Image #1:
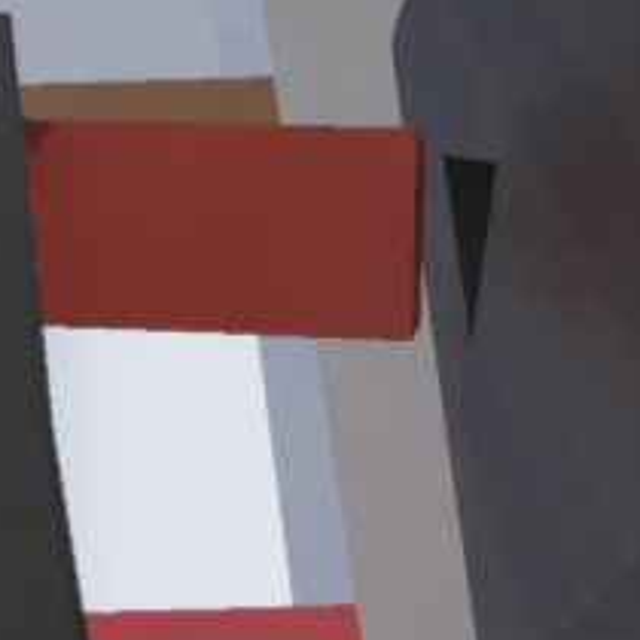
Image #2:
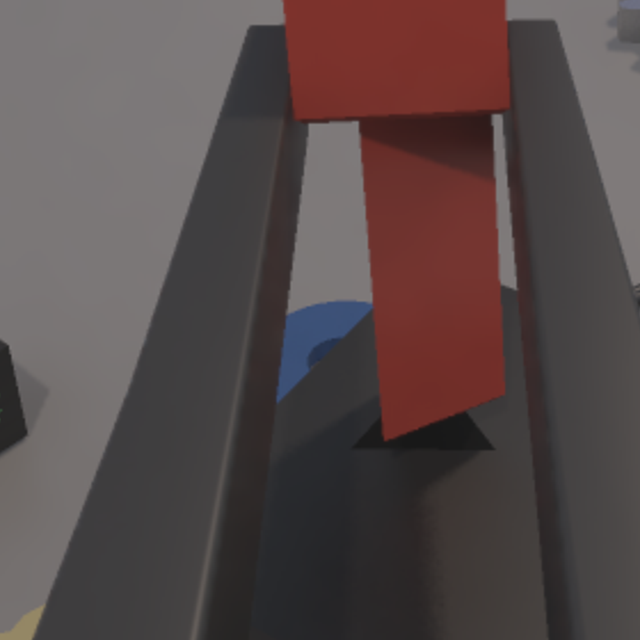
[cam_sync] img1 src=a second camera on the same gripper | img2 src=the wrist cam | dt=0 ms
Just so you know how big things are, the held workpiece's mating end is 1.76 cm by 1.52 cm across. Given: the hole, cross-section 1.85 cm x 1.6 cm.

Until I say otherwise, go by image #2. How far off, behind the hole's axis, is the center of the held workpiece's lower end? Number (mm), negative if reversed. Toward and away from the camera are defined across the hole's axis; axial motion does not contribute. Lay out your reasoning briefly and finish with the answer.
Image #2: tip at (425,403), hole at (425,419)
Image #1: tip at (420,232), hole at (469,221)
Let g be the gap along the axis, d the offset away from image #2's camera, and s the offset to the right in image #2
s ≈ 0.2 mm
In image #2 it looks 2.0 mm out along the axis: 0.72 g + 0.7 d = 2.0
In image #1 it looks 4.0 mm out along the axis: 0.97 g + 0.21 d - 0.13 s = 4.0
Solving: g = 4.5 mm, d = -1.8 mm
Answer: -1.8
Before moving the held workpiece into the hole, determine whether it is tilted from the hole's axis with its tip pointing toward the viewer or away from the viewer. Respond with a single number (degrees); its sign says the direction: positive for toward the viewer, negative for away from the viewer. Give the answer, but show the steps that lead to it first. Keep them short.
If it were straight, the held workpiece would be seen about 46° from end-on
It's seen about 56° from end-on
Its tail end leans 56 - 46 = 10° away from the viewer, so its tip points toward the viewer
Answer: +10
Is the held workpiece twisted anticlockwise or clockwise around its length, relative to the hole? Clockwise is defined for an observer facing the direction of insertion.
anticlockwise
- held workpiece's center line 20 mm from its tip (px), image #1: (182,225)
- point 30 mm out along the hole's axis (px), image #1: (118,231)
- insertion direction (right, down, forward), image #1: [1.00, -0.03, 0.00]
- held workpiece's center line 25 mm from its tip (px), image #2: (414,228)
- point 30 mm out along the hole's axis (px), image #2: (419,234)
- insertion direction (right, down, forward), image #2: [0.02, 0.87, 0.50]
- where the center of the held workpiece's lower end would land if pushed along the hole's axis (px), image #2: (426,430)
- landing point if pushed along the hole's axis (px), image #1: (474,231)
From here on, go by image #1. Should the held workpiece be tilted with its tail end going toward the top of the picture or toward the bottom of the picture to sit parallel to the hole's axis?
down
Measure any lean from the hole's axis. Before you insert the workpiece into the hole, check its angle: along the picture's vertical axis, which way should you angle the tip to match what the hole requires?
Up
